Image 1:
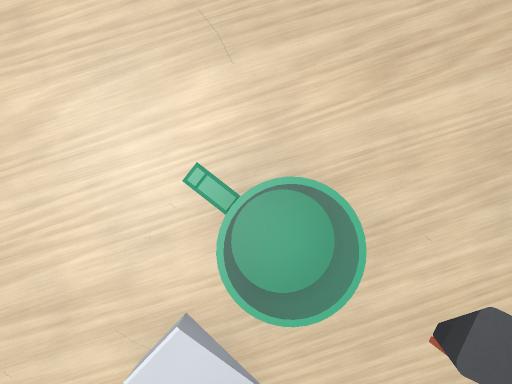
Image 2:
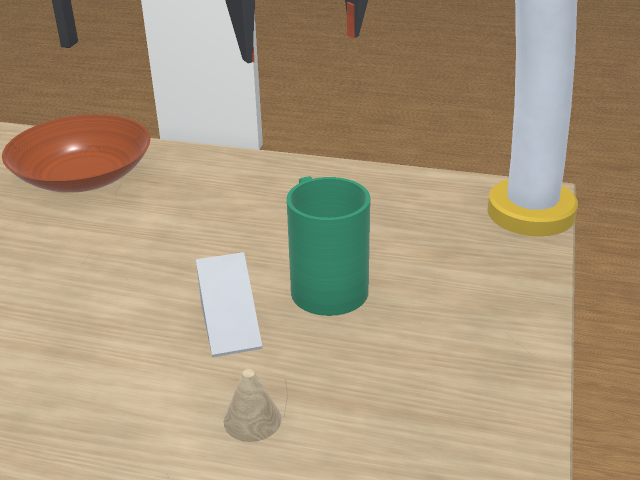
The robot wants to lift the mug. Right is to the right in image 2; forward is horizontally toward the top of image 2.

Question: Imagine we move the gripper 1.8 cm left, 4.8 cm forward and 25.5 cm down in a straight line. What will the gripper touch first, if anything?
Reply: The mug
